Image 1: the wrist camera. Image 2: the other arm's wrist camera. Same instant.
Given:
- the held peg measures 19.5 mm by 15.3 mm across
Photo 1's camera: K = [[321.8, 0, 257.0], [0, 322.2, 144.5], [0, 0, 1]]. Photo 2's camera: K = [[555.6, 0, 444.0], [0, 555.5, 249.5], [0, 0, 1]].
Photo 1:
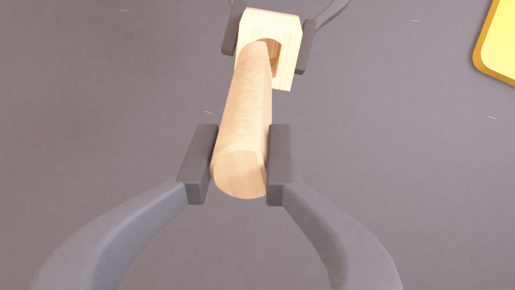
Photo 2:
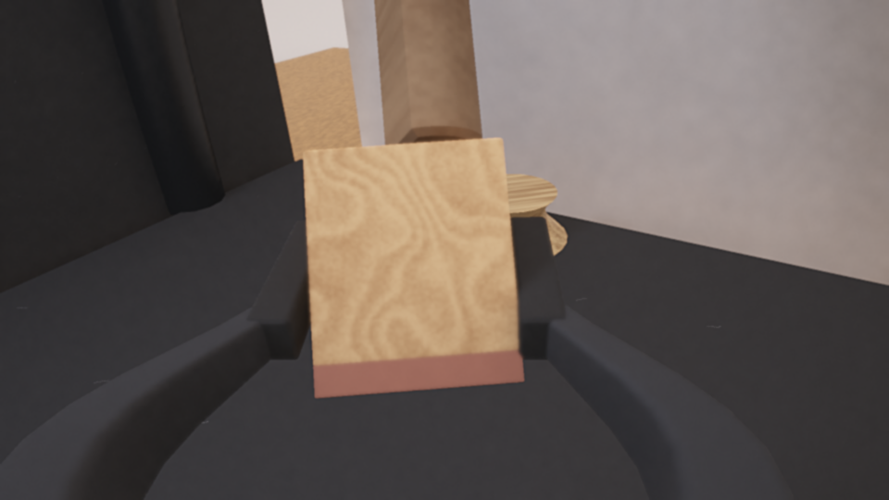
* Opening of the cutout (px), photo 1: [266, 59]
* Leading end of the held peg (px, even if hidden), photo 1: [257, 60]
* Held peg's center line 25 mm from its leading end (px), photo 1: [255, 81]
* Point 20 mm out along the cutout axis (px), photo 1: [264, 75]
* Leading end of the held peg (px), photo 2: [428, 151]
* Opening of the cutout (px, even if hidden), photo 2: [407, 168]
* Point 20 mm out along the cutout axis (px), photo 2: [400, 60]
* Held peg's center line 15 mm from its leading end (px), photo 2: [421, 70]
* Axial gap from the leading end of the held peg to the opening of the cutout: 2.9 mm
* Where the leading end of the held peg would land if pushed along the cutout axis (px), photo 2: [429, 167]
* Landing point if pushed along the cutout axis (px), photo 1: [258, 58]

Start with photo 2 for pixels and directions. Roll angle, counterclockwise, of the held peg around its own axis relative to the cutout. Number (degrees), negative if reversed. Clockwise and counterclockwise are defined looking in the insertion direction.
19.7

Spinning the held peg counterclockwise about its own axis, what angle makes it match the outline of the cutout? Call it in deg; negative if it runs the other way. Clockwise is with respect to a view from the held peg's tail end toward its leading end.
-19.7

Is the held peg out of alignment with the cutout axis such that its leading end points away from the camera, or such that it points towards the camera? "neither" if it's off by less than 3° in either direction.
neither

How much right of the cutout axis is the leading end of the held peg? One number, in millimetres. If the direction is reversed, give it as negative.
3.9

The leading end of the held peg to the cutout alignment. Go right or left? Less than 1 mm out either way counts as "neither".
Left

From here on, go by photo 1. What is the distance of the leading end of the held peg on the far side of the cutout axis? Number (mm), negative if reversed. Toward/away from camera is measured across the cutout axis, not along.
0.0
